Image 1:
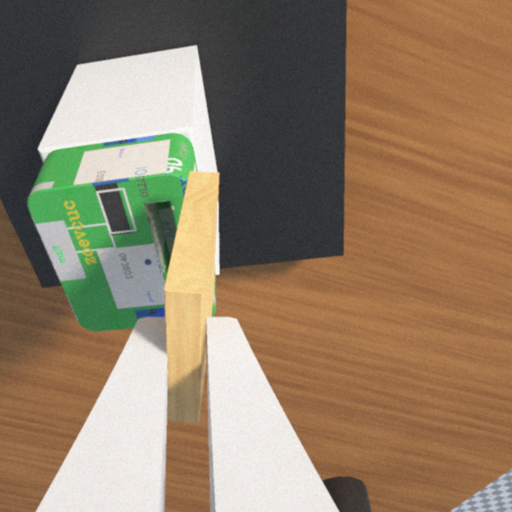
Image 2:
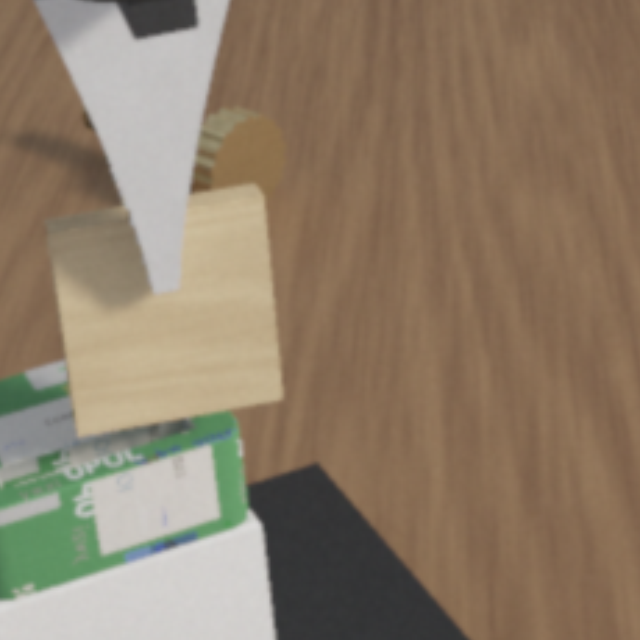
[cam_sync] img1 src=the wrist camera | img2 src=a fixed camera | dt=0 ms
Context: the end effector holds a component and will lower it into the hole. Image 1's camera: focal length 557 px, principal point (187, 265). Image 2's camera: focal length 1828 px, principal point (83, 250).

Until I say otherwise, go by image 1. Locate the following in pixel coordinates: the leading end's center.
(202, 238)
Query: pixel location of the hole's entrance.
(170, 259)
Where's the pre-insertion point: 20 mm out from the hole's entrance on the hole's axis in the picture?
(166, 308)
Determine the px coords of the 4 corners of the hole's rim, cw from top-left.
(143, 204), (169, 201), (194, 305), (171, 307)
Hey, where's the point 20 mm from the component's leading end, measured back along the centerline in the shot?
(194, 291)
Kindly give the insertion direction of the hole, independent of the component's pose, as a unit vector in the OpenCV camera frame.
[0.03, -0.66, 0.75]
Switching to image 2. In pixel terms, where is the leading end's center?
(177, 410)
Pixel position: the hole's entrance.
(94, 448)
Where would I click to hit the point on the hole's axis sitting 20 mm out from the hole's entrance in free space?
(80, 361)
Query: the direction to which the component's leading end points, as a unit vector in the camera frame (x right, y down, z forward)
[0.13, 0.91, 0.39]
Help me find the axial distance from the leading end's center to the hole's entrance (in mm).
10.6
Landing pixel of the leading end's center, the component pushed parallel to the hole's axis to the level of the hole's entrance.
(184, 456)
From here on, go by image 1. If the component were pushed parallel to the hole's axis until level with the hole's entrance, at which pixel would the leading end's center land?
(203, 214)
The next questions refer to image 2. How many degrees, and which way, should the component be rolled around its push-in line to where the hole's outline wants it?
10° counterclockwise.
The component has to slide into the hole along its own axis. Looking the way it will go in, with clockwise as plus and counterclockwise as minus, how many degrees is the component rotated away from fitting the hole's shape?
+10°
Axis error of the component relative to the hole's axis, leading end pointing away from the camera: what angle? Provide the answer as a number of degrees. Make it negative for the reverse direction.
-5
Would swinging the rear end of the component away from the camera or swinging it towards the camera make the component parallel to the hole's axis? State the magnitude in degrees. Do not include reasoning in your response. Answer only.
5° towards
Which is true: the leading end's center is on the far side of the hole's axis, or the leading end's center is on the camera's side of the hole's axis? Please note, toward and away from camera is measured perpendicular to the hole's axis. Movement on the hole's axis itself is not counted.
Camera's side
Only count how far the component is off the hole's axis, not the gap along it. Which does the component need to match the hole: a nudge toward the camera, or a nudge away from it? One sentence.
It needs a nudge away from the camera.
